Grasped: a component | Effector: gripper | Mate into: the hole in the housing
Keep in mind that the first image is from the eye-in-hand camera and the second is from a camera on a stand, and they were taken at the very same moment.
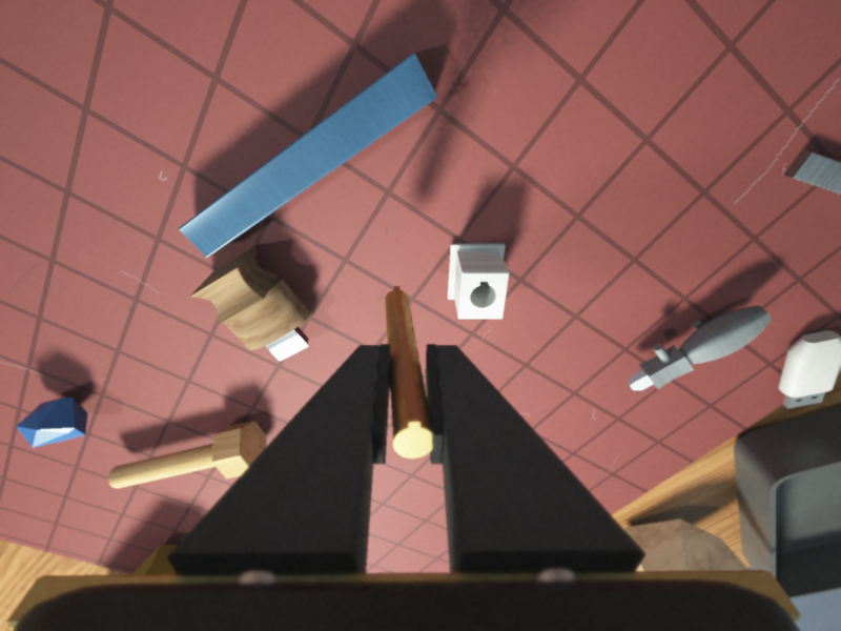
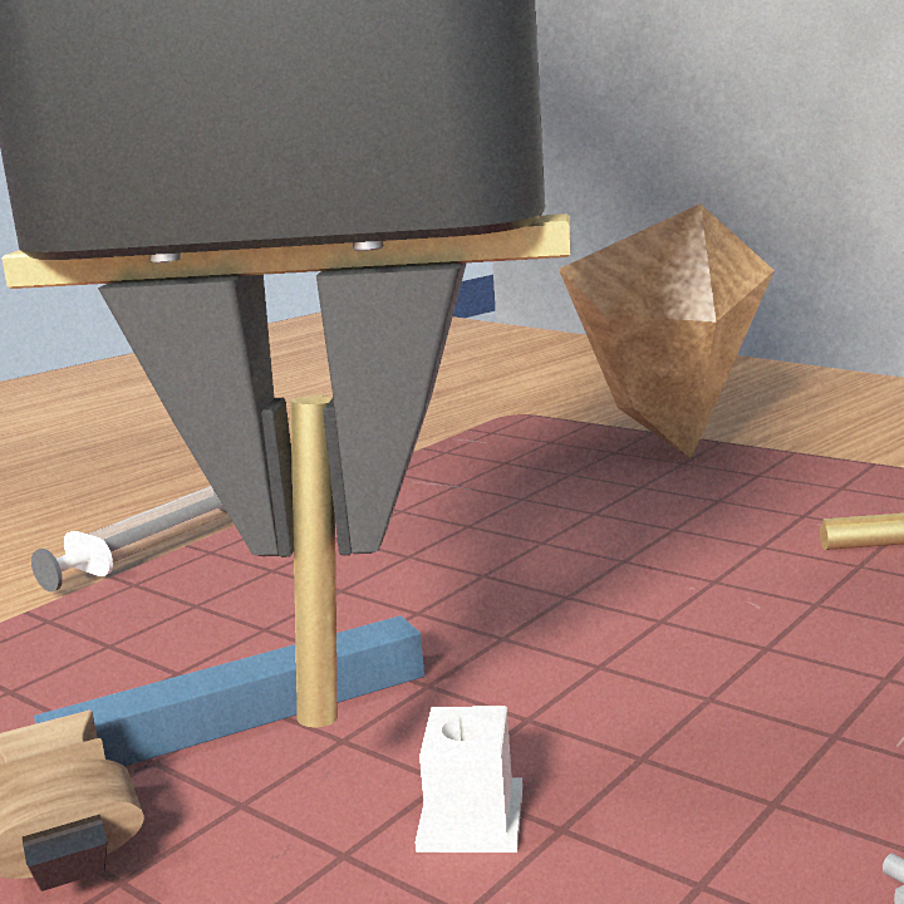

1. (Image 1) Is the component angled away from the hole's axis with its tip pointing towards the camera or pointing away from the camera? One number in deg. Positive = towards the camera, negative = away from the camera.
-3.3

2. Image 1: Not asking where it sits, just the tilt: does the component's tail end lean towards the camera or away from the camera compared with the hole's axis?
towards

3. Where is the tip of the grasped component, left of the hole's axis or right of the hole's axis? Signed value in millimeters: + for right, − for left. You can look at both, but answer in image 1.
-28.4

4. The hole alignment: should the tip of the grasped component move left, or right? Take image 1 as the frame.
right

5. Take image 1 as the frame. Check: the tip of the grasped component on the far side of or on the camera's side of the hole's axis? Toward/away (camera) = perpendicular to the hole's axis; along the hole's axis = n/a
camera's side

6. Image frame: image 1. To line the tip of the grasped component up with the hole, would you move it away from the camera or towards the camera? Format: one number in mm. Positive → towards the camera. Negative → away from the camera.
-4.7

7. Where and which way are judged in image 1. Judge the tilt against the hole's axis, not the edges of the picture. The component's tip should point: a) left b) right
b

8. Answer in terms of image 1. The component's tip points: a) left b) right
a

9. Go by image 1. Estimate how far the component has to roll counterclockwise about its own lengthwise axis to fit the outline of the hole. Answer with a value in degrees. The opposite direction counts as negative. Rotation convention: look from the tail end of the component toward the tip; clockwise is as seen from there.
0.4
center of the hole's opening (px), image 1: (483, 296)
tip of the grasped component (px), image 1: (396, 300)
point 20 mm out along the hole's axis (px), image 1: (493, 329)
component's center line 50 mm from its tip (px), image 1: (408, 398)
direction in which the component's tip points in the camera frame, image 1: [-0.09, -0.47, 0.88]
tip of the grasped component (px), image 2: (317, 718)
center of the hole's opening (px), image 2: (464, 728)
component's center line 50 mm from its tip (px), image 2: (313, 470)
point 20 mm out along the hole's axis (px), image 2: (457, 634)
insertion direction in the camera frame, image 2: [0.07, 0.95, 0.30]
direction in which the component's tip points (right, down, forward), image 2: [-0.01, 0.97, 0.24]
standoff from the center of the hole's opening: 2.6 mm
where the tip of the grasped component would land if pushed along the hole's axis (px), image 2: (318, 729)
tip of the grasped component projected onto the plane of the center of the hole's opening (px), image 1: (396, 296)

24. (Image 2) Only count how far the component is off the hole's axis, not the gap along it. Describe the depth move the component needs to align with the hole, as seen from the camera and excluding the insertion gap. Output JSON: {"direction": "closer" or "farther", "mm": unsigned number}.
{"direction": "closer", "mm": 5.9}
